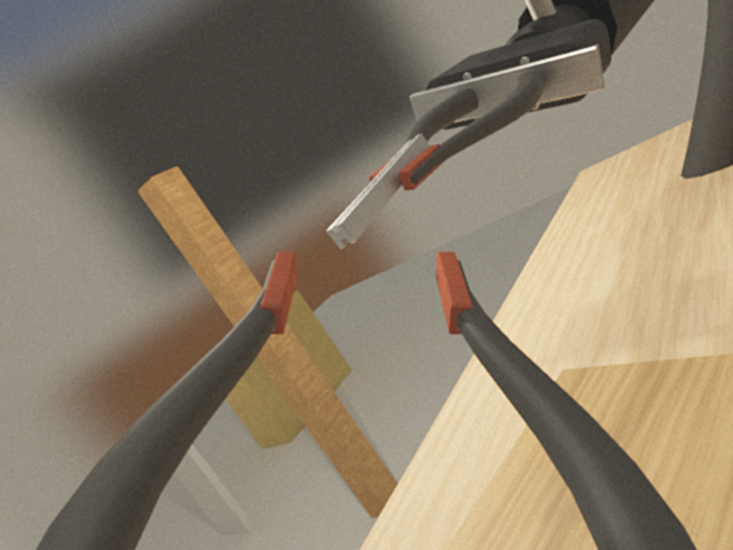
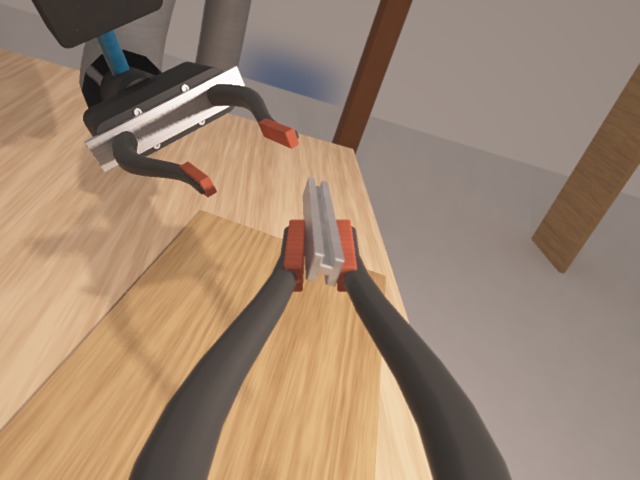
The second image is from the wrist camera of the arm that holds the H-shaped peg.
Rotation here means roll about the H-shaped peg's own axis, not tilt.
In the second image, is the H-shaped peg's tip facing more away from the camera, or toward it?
away
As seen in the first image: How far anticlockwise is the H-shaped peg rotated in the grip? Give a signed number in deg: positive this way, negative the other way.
17
